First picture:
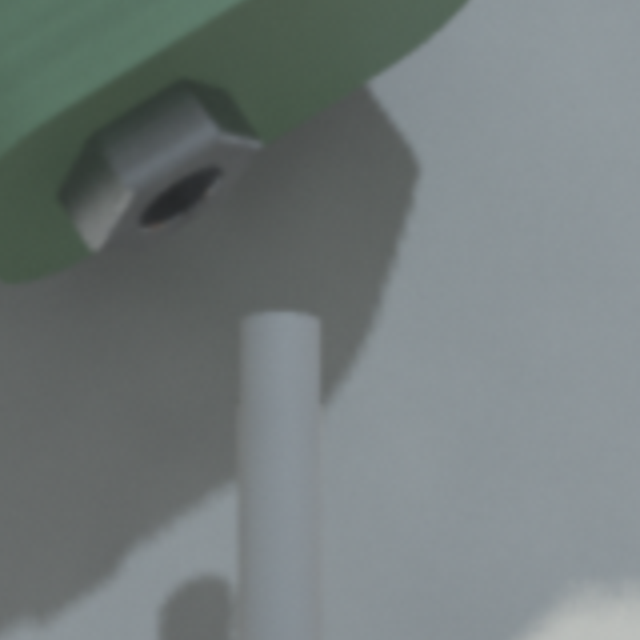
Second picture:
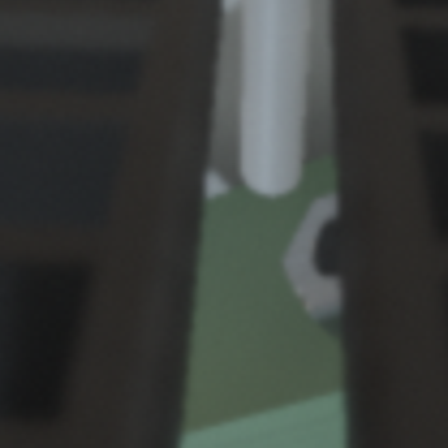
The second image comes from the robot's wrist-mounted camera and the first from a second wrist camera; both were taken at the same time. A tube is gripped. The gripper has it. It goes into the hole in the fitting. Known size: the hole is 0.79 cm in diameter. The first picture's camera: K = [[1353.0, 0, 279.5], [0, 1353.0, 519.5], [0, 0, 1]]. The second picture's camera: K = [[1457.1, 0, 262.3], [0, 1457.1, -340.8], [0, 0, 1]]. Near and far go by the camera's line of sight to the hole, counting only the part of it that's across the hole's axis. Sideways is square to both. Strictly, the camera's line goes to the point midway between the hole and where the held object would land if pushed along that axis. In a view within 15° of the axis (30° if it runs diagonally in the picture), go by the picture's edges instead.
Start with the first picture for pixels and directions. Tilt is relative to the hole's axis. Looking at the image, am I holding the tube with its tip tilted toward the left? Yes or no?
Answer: No

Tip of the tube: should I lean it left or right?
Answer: Left.

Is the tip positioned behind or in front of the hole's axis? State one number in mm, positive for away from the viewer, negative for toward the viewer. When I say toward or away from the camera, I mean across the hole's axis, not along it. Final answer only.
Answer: 2.3

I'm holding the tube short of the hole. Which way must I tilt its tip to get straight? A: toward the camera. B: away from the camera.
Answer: A

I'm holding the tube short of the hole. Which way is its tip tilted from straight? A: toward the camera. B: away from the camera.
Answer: B
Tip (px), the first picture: [280, 323]
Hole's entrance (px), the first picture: [180, 199]
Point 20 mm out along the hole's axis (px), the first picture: [318, 403]
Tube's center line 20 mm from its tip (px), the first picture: [280, 568]
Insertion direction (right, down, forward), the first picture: [-0.55, -0.83, 0.08]
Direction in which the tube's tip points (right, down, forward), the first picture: [0.00, -0.99, 0.13]
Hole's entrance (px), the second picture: [341, 243]
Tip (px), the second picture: [271, 168]
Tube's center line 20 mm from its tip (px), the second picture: [275, 48]
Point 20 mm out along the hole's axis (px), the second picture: [243, 142]
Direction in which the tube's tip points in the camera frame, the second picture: [-0.01, 0.81, 0.58]
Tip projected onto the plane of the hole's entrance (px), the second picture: [331, 229]
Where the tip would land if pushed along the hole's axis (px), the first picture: [195, 199]

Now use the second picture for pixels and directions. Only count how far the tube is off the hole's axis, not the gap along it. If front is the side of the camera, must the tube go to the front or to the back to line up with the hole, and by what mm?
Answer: To the front, 2.5 mm.
